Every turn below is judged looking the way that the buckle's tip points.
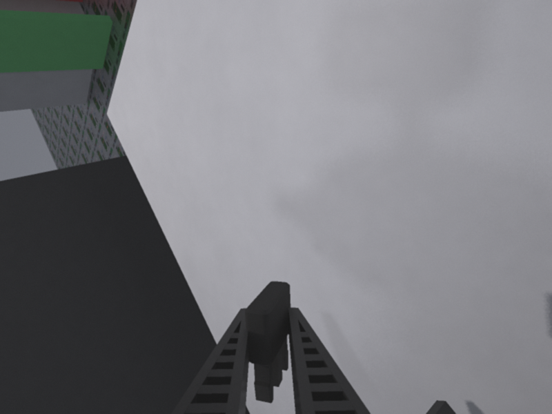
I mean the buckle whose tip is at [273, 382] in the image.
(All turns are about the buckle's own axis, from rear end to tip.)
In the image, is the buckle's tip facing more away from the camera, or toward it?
Away

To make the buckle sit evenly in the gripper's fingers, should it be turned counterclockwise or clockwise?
Counterclockwise
